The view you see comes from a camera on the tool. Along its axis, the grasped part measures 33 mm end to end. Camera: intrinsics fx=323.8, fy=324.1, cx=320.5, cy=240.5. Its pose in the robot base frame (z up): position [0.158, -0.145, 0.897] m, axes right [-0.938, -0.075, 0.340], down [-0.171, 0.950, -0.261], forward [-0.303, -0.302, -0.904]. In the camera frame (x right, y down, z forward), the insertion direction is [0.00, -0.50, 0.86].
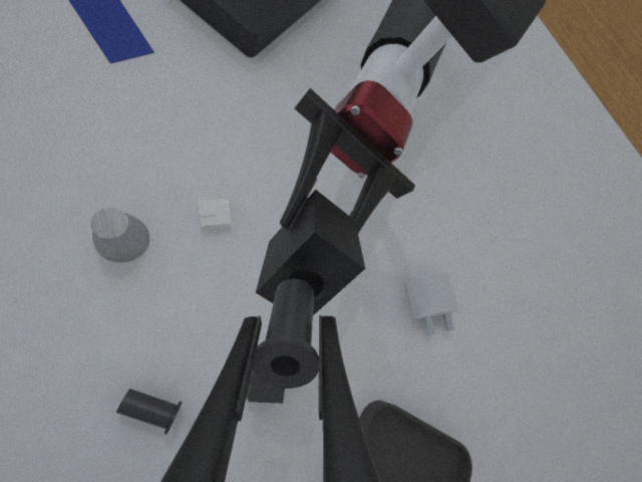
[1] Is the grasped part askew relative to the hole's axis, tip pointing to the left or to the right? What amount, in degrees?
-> 1.0° right
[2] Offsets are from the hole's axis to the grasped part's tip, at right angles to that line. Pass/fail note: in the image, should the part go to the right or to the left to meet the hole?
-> To the right
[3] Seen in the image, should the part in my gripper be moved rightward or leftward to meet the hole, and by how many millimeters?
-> Rightward, 4.0 mm
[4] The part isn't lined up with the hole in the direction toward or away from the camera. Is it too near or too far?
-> Too near
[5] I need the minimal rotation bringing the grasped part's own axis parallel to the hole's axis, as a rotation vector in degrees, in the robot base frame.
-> [-1, -1, 1]
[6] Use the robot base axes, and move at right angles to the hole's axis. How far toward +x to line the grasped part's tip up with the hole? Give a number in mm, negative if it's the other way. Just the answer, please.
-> -4.9
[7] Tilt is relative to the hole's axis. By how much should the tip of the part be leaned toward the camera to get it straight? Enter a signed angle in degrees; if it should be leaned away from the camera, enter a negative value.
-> 1.7°
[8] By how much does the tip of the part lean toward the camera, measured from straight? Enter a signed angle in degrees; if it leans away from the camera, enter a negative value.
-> -1.7°
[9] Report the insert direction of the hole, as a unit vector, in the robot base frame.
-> [-0.17, -0.74, -0.65]
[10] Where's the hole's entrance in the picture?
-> (305, 286)
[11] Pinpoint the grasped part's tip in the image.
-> (294, 294)
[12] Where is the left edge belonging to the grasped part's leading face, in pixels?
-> (275, 292)
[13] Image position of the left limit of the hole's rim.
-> (287, 285)
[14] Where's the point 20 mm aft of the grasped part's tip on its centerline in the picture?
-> (289, 333)
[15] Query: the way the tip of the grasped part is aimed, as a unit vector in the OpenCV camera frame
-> [0.01, -0.48, 0.88]
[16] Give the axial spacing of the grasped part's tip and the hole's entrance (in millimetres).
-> 11.1
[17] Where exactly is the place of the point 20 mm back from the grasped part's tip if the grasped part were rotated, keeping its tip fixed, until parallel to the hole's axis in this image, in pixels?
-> (290, 334)
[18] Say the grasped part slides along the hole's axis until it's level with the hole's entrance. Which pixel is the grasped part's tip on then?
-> (296, 276)
